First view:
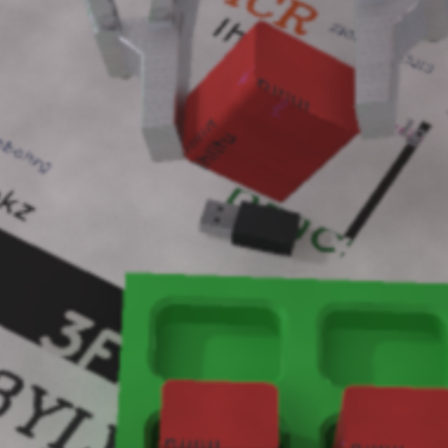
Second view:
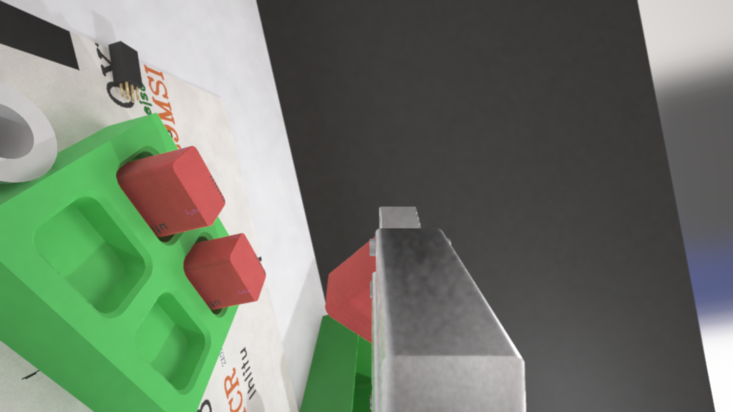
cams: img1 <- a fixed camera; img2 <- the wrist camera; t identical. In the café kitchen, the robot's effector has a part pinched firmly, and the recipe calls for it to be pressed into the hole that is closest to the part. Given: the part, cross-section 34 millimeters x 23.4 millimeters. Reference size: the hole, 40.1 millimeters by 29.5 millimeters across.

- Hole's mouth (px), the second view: [178, 339]
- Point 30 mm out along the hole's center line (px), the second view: [238, 329]
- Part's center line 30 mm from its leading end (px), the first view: [299, 86]
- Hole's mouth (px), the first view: [218, 339]
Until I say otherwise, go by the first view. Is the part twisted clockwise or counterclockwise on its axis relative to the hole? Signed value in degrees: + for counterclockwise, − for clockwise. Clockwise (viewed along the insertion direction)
-1
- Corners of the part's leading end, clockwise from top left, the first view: [184, 92], [287, 141], [286, 206], [179, 157]
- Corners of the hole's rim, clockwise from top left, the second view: [169, 285], [211, 338], [186, 395], [133, 341]
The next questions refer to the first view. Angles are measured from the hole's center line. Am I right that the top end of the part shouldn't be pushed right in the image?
Yes
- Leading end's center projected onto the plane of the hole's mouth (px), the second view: [173, 343]
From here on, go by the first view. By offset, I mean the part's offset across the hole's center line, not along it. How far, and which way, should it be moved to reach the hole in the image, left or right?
1.2 mm left
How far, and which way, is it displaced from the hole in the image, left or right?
1.2 mm right
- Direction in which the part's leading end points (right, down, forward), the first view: [-0.56, 0.43, 0.71]
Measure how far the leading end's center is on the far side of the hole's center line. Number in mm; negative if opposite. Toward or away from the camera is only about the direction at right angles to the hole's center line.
2.8
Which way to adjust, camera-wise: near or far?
Near.
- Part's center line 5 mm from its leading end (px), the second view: [365, 304]
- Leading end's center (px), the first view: [235, 149]
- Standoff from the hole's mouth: 84.9 mm
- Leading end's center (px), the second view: [357, 310]
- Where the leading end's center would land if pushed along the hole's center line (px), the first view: [223, 332]
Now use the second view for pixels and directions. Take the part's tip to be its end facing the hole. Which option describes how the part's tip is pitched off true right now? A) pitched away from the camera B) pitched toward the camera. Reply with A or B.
A
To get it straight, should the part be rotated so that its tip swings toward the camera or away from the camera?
Toward the camera
